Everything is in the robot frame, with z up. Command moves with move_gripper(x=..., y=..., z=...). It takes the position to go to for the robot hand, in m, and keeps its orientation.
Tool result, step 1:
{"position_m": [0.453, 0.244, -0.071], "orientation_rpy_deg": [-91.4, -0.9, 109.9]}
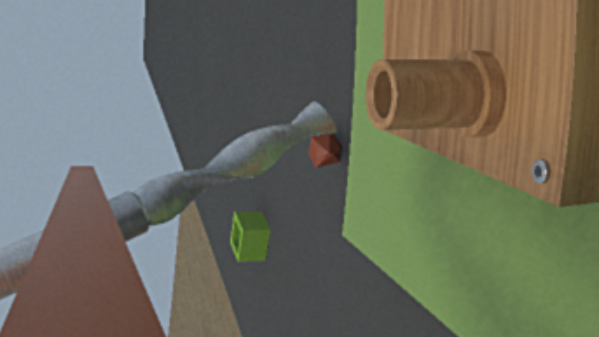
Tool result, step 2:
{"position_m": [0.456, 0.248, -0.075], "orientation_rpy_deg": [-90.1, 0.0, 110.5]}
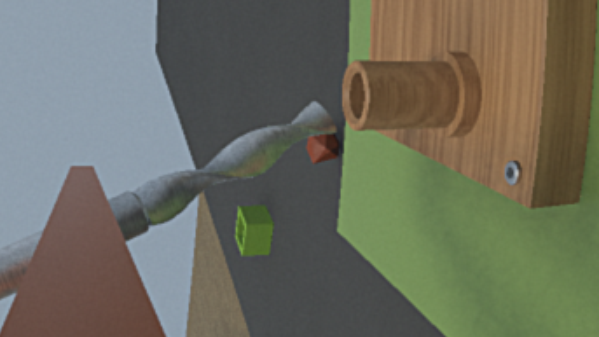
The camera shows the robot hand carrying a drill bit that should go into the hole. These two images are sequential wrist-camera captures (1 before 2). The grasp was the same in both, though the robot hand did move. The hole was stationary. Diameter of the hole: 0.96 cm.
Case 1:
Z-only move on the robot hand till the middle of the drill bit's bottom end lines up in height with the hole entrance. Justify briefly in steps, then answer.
Now at [0.456, 0.248, -0.075]
Move by [0.000, 0.000, -0.004]
x: 0.456 + 0.000 = 0.456
y: 0.248 + 0.000 = 0.248
z: -0.075 - 0.004 = -0.079
=> move_gripper(x=0.456, y=0.248, z=-0.079)
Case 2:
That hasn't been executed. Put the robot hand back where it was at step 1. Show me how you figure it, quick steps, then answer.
Now at [0.456, 0.248, -0.075]
Move by [-0.003, -0.004, 0.004]
x: 0.456 - 0.003 = 0.453
y: 0.248 - 0.004 = 0.244
z: -0.075 + 0.004 = -0.071
=> move_gripper(x=0.453, y=0.244, z=-0.071)
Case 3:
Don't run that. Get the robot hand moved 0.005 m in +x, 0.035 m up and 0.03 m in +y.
move_gripper(x=0.461, y=0.278, z=-0.040)
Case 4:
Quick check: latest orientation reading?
[-90.1, 0.0, 110.5]
